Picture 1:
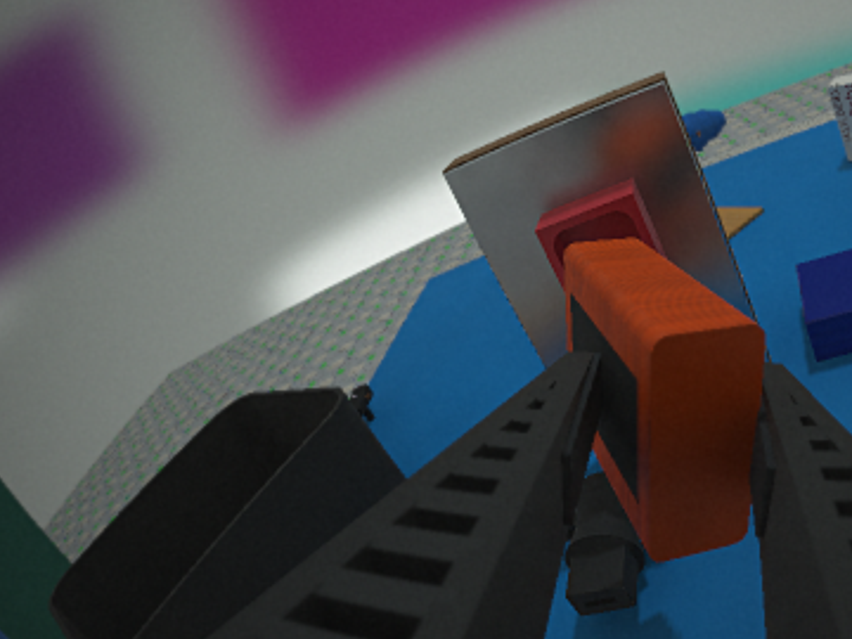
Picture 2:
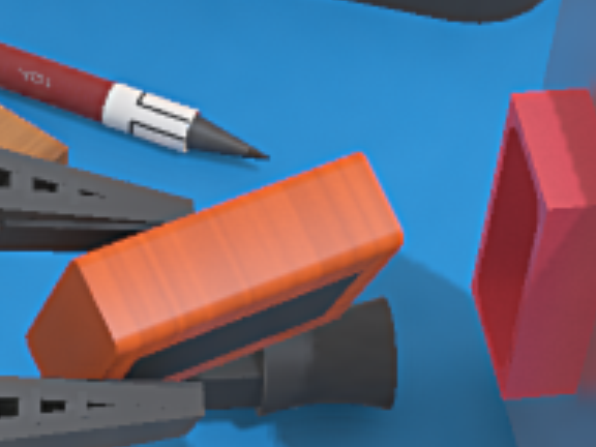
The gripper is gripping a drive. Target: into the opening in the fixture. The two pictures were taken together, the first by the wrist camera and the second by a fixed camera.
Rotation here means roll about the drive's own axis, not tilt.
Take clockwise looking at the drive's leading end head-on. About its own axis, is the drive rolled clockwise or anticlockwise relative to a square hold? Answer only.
Clockwise
